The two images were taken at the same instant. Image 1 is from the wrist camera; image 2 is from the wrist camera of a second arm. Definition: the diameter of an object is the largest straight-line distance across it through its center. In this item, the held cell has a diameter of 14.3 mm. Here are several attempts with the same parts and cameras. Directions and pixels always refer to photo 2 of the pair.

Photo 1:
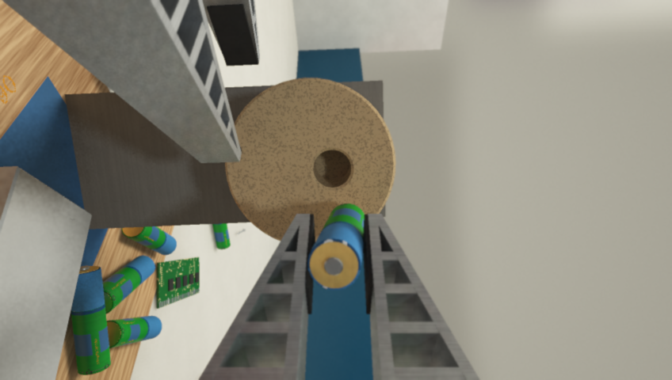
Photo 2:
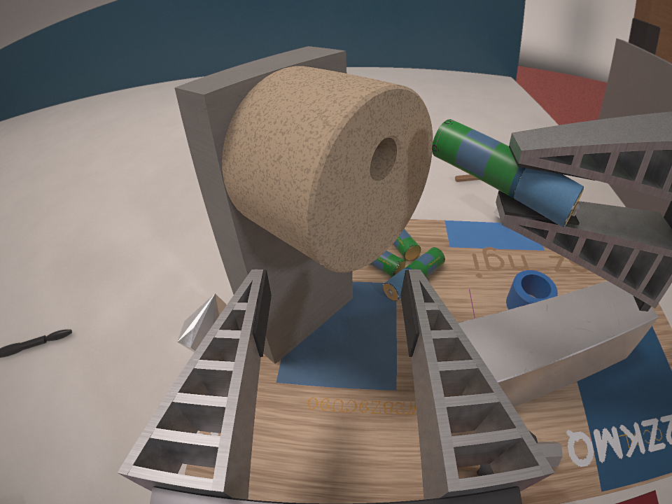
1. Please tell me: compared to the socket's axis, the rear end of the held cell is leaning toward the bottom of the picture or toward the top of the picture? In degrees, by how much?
Down, 6°
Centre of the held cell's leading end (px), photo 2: (442, 137)

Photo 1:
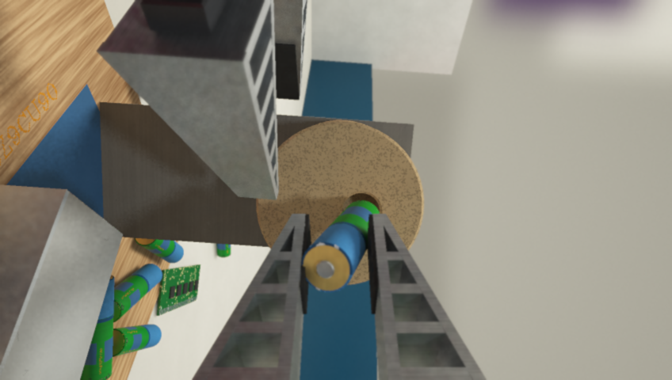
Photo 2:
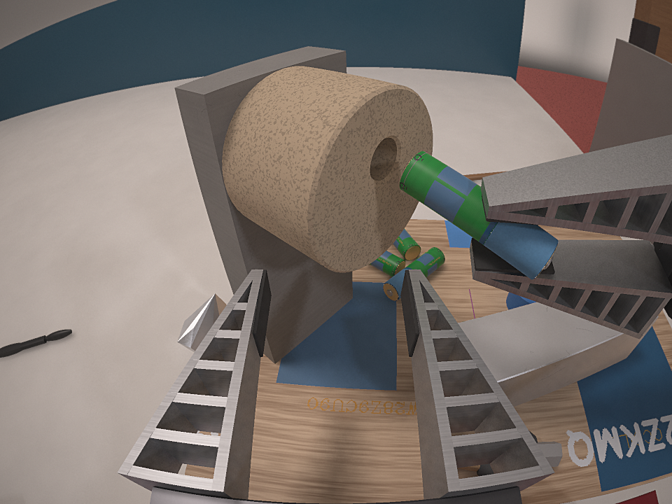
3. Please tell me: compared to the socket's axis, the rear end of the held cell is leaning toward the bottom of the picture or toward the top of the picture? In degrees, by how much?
Down, 10°
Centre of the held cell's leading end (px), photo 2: (411, 169)

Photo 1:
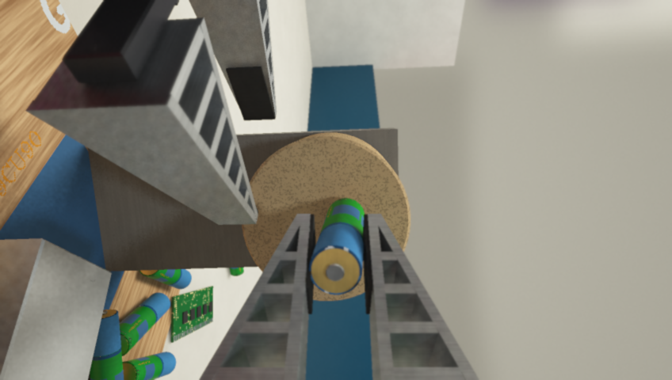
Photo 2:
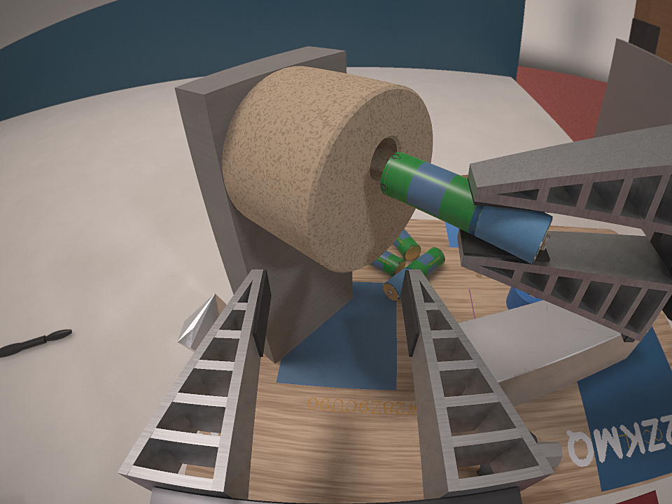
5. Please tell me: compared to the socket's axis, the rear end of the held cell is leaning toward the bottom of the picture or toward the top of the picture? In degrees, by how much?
0°
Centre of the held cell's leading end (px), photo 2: (392, 173)

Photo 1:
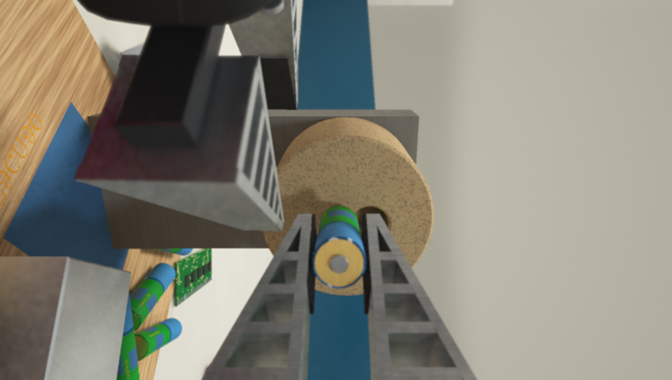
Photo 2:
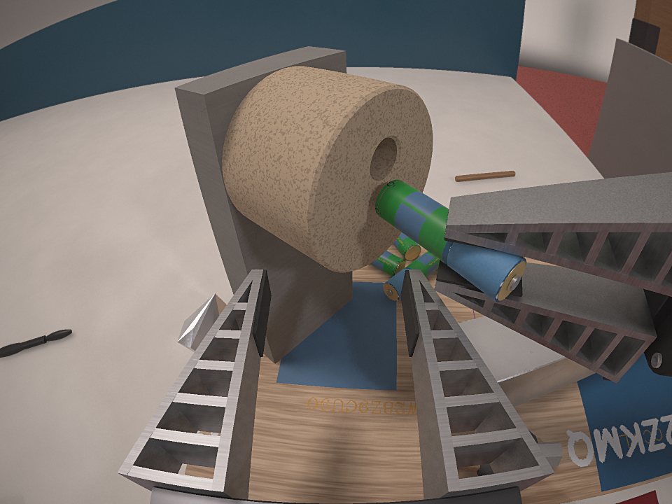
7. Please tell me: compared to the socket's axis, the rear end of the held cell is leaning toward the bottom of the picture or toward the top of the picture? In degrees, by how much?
Down, 7°
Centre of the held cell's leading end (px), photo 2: (390, 198)
